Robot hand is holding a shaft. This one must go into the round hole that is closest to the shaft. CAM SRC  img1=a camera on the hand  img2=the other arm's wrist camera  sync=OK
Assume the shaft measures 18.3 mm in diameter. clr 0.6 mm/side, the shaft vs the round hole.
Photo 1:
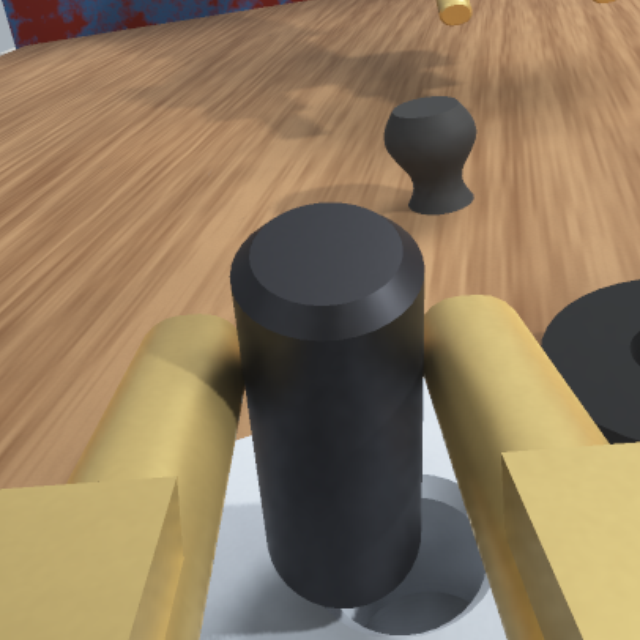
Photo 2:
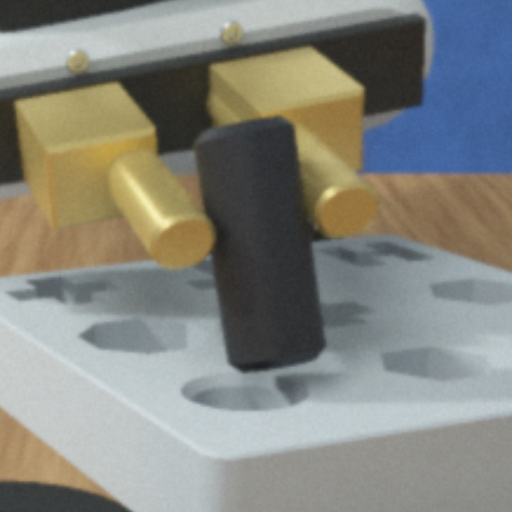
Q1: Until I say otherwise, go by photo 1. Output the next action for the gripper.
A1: Tilt the shaft's tail end 6° left and 15° to the far side, pivoting on its tip. Move the shaft 6.7 mm right and 0.6 mm to the far side. Then push it straight in.
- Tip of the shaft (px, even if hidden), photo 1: (344,535)
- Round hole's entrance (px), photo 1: (403,546)
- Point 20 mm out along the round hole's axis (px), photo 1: (374,406)
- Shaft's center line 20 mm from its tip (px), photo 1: (337,422)
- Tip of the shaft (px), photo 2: (278,365)
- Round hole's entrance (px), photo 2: (244,391)
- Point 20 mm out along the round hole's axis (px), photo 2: (249,284)
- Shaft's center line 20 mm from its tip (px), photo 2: (262,257)
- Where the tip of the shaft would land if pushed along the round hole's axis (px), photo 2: (277,387)
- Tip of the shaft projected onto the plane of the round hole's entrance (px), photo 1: (350,564)
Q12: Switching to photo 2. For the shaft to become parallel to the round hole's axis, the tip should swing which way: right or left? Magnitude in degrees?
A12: Left, 12°
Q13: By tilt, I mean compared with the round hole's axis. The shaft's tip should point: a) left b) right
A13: a
